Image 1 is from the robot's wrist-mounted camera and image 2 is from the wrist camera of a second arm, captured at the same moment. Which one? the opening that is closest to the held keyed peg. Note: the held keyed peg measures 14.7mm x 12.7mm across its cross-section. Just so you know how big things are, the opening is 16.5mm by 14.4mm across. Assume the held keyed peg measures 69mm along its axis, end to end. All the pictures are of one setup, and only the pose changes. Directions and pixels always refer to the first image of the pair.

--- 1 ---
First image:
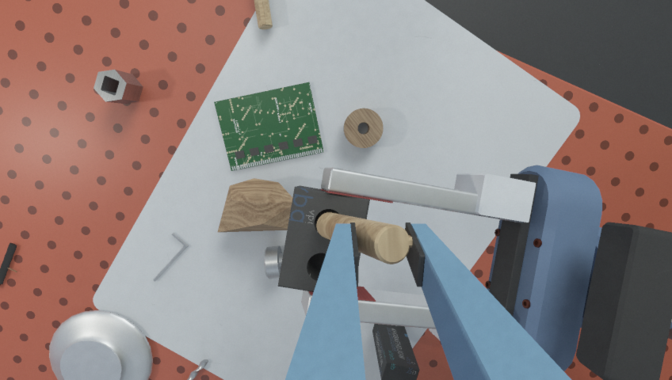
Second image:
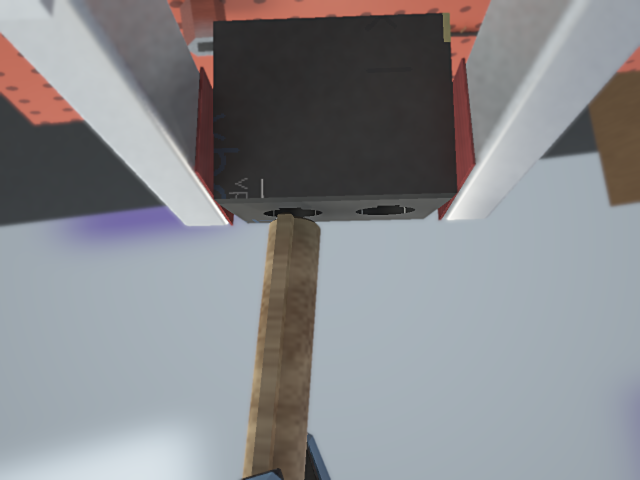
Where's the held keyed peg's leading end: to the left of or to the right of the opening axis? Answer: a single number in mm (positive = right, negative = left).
-0.1

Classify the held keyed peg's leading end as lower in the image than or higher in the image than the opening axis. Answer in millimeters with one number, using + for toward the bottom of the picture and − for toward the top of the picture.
0.5
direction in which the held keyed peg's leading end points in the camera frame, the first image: [-0.32, 0.00, 0.95]
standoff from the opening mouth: 2.9 mm

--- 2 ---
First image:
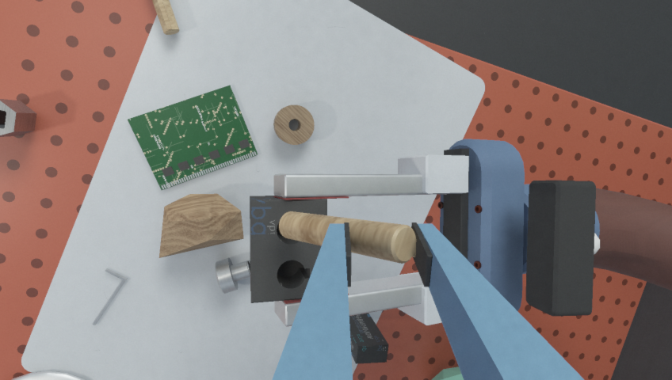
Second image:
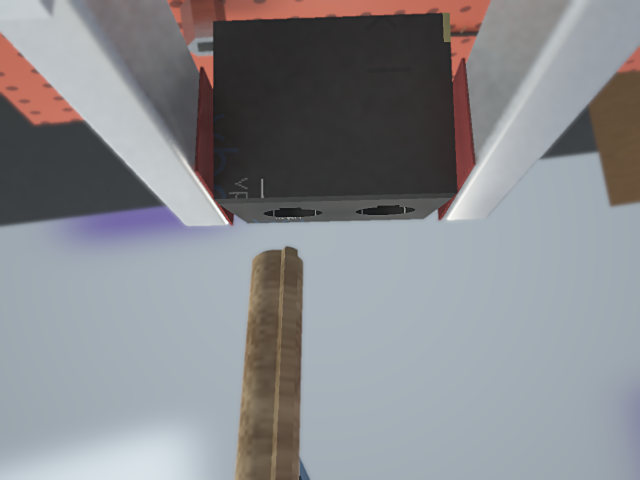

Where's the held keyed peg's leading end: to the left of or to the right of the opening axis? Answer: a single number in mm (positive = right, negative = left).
-2.0

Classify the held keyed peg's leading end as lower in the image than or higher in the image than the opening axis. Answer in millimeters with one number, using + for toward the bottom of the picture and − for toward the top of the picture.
-4.0
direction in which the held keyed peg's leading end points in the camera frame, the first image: [-0.65, -0.02, 0.76]
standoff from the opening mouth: 11.4 mm
